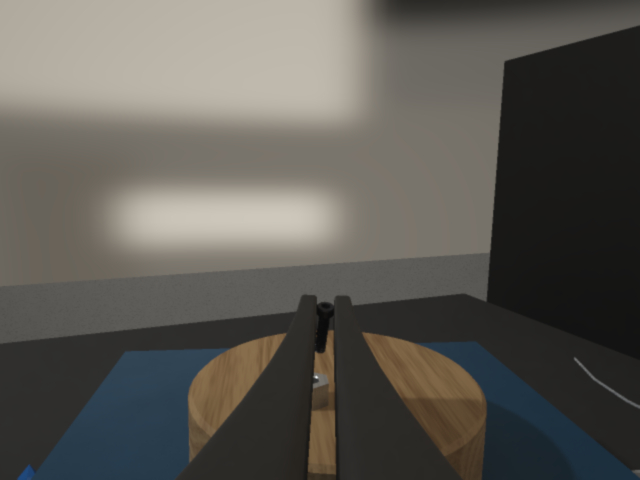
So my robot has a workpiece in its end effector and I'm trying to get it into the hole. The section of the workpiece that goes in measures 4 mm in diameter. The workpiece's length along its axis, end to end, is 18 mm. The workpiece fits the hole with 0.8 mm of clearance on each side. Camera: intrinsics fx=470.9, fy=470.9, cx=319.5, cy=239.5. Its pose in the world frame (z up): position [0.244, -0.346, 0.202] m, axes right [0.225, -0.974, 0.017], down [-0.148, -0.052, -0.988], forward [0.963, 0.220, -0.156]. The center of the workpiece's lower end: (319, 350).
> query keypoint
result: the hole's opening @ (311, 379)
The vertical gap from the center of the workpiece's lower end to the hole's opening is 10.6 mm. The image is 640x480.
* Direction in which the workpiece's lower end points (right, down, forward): [-0.11, 0.90, 0.41]
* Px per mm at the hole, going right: 2.8
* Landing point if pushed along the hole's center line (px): (319, 378)
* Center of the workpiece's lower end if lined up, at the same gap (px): (311, 351)
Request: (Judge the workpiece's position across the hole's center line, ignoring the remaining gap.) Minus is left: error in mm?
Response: 2.8 mm
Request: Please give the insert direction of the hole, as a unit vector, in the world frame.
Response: [0.00, 0.00, -1.00]
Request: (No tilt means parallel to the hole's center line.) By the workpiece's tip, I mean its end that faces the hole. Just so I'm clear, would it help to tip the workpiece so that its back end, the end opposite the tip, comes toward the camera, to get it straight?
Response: No
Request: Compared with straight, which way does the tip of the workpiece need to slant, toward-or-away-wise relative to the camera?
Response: Toward the camera
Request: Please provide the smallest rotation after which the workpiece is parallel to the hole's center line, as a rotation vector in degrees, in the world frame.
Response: [-9, 14, 0]
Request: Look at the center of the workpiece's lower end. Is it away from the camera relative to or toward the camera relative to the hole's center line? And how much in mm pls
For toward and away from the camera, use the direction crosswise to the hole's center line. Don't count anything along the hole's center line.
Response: 0.8 mm away
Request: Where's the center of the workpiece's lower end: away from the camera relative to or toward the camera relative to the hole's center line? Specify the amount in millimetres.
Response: 0.8 mm away
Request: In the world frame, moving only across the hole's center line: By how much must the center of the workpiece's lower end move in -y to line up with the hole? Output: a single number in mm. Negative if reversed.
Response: -2.6
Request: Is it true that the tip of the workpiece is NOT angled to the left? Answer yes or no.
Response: no
